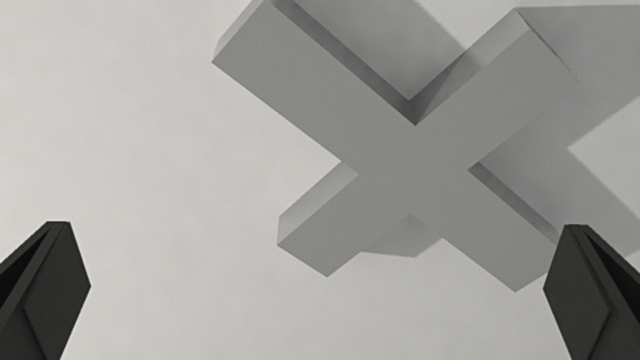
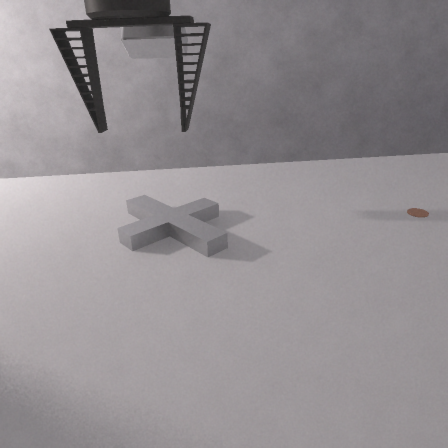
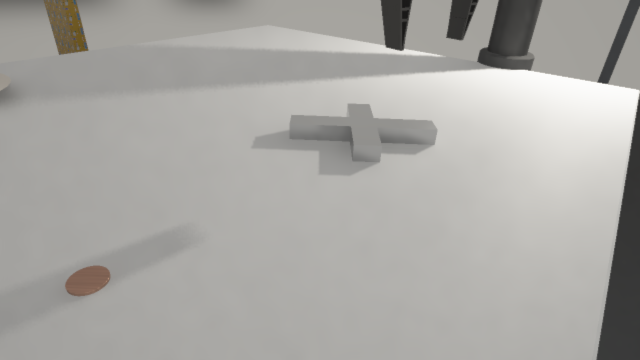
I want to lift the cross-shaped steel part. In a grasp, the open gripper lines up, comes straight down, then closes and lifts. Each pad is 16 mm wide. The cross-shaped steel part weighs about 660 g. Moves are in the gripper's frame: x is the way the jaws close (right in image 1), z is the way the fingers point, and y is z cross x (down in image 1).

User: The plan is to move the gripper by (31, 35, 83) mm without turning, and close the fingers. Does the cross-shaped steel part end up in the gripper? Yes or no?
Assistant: Yes

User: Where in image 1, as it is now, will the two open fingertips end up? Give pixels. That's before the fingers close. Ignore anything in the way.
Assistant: (286, 155) and (538, 156)

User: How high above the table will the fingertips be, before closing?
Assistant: 9 mm

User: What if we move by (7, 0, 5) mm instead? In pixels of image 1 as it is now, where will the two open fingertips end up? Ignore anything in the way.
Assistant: (130, 236) and (583, 239)
